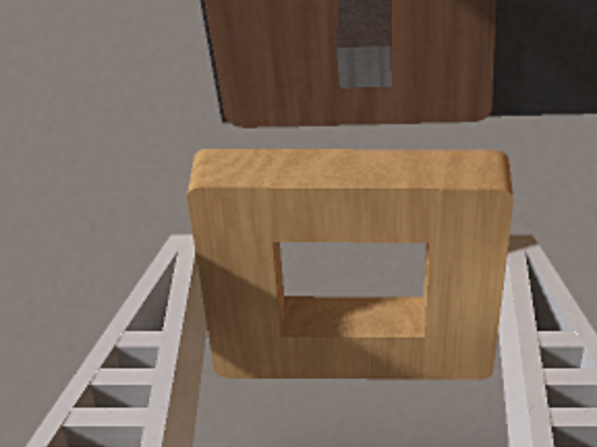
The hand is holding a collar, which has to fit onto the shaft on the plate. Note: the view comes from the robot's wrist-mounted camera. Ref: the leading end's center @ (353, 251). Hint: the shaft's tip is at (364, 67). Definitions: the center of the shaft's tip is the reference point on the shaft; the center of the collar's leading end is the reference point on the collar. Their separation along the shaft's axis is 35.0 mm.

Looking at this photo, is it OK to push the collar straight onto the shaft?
Not yet. Turn the collar 2° counterclockwise, as seen from its rear end. Then guide it straight on.

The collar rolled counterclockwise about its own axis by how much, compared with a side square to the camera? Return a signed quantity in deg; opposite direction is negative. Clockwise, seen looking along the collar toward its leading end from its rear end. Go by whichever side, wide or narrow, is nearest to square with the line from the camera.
2
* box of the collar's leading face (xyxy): [192, 146, 510, 339]
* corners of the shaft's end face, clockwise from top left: (336, 47), (390, 46), (391, 86), (339, 87)
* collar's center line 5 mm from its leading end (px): (352, 281)
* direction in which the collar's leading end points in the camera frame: [0.01, -0.65, 0.76]
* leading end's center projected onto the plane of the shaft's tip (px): (358, 74)
